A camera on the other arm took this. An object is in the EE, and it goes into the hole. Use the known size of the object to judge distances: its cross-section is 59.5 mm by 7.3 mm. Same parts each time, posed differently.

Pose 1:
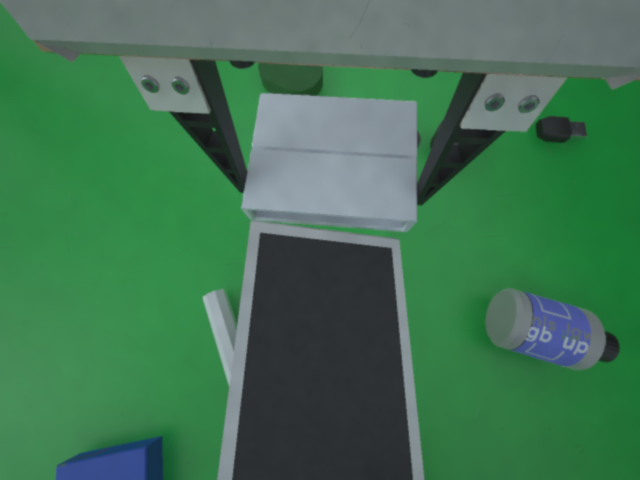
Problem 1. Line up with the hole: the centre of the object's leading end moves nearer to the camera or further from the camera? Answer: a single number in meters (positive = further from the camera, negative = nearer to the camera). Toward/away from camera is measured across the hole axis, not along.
-0.0005

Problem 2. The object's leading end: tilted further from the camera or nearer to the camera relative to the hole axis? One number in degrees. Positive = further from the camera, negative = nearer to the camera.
9

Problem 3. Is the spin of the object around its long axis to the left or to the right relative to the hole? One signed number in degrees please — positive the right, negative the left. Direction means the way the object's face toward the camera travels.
15
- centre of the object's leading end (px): [326, 232]
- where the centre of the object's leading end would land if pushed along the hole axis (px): [327, 220]

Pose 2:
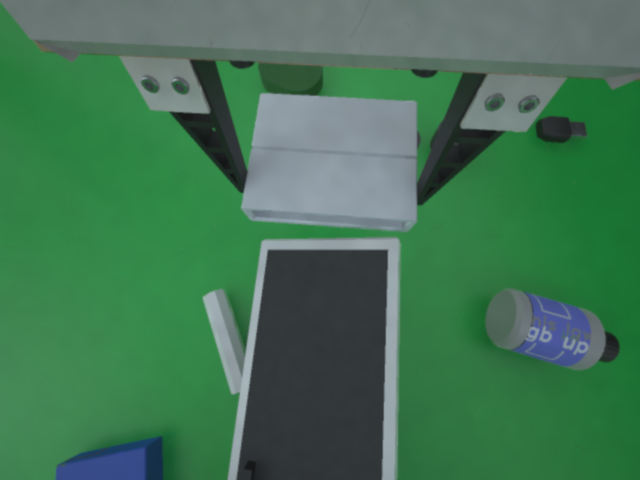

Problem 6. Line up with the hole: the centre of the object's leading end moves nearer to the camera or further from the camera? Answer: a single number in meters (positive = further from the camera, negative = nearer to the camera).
-0.0071

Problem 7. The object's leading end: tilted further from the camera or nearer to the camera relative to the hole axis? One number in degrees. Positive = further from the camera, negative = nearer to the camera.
0

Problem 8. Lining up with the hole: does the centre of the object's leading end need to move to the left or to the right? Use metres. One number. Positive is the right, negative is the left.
-0.0003

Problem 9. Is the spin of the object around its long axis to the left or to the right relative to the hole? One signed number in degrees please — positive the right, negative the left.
-20
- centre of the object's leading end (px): [326, 240]
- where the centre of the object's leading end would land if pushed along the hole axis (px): [328, 225]

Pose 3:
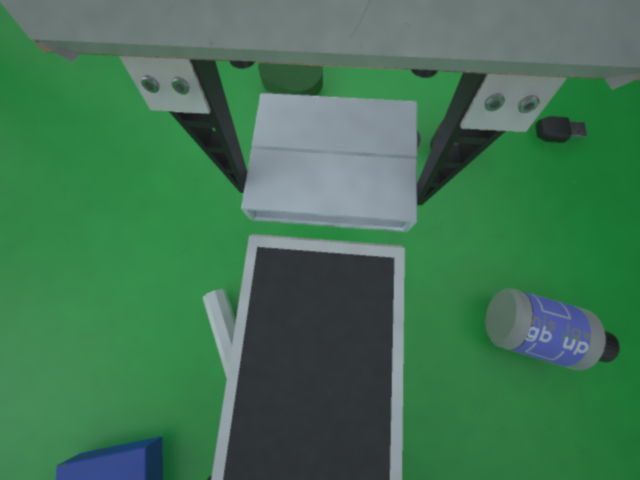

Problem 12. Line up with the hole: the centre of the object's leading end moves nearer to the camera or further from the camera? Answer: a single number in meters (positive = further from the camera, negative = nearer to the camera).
0.0000

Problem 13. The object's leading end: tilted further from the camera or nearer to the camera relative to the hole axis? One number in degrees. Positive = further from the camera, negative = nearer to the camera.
0

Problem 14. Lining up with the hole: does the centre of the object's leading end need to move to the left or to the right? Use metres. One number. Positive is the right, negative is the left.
0.0000

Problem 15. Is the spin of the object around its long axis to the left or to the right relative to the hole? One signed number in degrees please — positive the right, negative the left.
0
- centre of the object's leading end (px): [326, 241]
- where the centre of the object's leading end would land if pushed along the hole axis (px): [327, 220]

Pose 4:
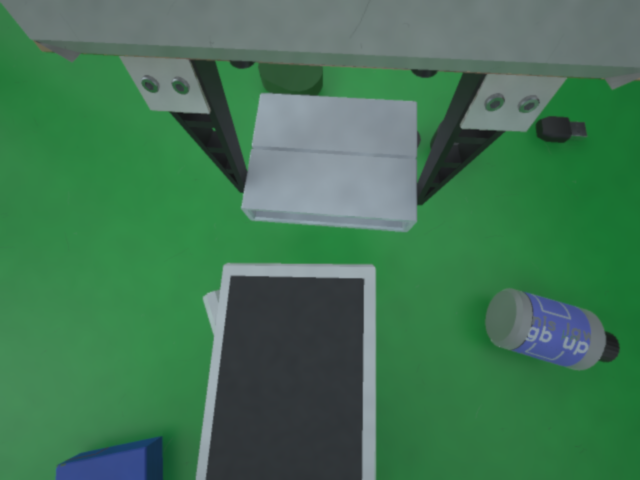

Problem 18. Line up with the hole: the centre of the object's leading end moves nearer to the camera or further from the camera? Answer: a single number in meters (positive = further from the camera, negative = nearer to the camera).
-0.0006

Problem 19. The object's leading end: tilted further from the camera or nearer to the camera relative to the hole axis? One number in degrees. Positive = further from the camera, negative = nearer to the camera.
-1

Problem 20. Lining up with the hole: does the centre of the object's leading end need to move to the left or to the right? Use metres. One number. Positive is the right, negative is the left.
0.0103

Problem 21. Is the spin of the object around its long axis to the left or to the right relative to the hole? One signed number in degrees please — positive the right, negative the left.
-12
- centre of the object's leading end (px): [297, 264]
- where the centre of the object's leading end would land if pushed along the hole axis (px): [302, 218]

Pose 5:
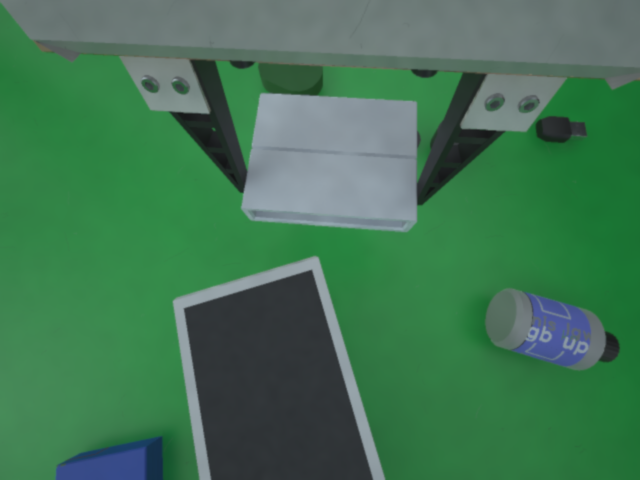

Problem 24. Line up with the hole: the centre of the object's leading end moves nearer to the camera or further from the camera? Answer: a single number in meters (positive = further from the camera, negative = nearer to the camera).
-0.0115

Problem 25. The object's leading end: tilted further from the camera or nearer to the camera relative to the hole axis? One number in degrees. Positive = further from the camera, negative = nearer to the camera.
4

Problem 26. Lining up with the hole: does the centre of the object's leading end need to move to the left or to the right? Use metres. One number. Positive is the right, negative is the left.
0.0292

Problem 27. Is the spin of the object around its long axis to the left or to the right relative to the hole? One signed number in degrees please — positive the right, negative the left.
-1
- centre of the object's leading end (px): [248, 277]
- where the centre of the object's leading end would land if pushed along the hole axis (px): [256, 220]

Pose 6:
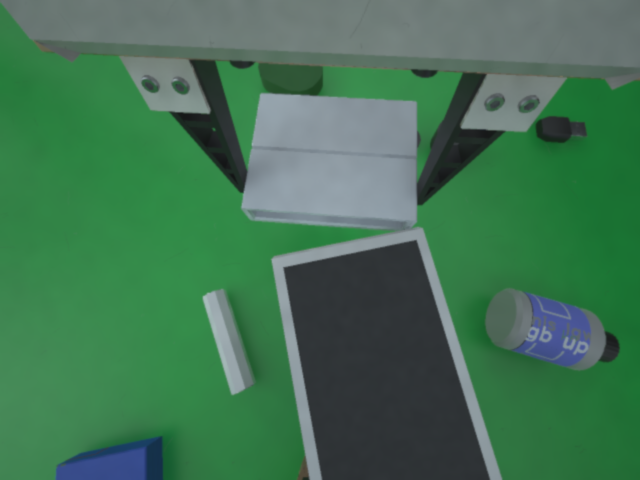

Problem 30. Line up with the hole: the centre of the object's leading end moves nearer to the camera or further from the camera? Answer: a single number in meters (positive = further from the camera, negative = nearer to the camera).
-0.0006

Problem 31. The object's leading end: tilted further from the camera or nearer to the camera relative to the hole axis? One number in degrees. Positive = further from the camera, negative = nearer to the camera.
-1

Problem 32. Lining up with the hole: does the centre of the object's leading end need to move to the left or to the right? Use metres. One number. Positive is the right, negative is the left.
-0.0082

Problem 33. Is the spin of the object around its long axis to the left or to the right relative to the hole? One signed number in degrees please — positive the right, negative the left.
3
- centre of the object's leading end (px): [346, 243]
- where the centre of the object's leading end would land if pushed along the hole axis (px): [348, 222]
